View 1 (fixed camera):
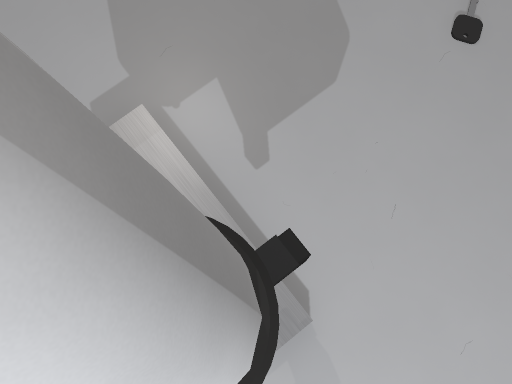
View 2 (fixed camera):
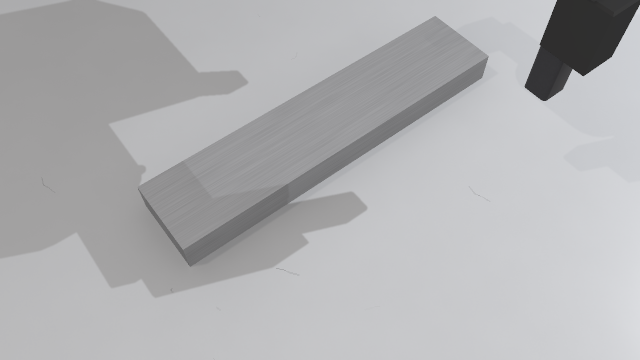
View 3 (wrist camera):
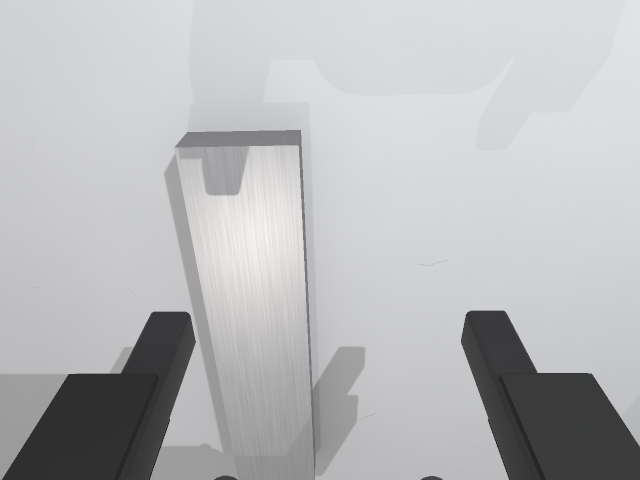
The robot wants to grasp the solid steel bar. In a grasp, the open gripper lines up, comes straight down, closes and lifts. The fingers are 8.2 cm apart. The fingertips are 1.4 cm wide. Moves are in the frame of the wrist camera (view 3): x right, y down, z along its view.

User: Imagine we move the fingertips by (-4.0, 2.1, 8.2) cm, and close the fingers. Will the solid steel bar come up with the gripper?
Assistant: Yes

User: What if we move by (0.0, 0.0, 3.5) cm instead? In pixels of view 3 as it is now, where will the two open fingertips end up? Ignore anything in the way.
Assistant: (218, 310) and (434, 309)

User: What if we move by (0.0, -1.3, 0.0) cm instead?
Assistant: (193, 286) and (462, 285)
